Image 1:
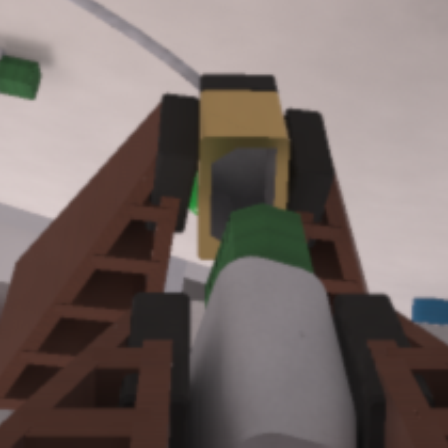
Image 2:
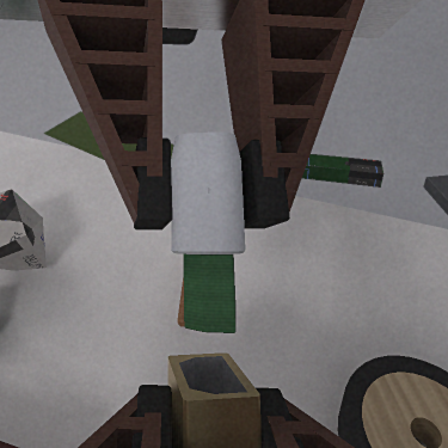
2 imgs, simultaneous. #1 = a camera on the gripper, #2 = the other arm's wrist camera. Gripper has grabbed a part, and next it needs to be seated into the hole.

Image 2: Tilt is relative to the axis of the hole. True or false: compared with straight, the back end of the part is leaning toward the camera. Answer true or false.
false
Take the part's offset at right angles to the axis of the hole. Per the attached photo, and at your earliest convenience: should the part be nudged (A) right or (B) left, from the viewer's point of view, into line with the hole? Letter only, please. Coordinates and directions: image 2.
B
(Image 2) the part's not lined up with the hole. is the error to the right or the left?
to the right
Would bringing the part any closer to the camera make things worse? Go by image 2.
Yes
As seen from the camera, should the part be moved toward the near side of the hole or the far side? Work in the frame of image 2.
far
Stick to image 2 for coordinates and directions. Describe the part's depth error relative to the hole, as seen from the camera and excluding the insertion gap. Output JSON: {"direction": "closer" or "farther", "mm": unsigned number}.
{"direction": "closer", "mm": 2}
